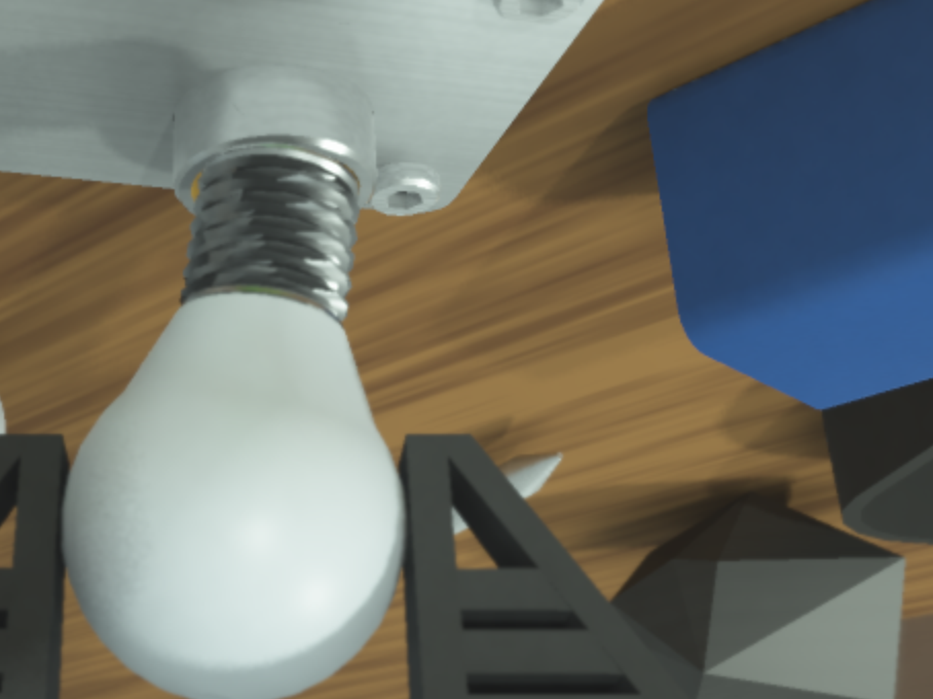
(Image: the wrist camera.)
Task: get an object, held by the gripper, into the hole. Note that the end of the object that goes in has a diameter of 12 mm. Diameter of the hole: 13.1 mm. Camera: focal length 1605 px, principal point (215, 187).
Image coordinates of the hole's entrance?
(275, 190)

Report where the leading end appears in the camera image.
(280, 180)

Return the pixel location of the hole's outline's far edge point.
(276, 229)

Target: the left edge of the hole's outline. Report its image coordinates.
(191, 193)

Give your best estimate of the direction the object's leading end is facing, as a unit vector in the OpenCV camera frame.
[0.14, -0.87, 0.48]

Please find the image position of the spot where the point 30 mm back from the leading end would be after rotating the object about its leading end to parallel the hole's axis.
(292, 593)

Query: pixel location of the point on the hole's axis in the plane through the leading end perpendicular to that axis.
(276, 227)

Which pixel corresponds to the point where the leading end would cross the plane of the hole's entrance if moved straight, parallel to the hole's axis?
(279, 143)

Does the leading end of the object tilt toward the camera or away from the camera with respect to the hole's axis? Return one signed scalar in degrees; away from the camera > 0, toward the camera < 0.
0

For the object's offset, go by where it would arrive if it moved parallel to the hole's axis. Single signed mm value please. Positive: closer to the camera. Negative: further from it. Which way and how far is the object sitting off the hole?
7.3

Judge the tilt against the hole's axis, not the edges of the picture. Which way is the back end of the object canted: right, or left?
It's canted left.

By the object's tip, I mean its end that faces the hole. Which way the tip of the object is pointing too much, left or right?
It points too much to the right.
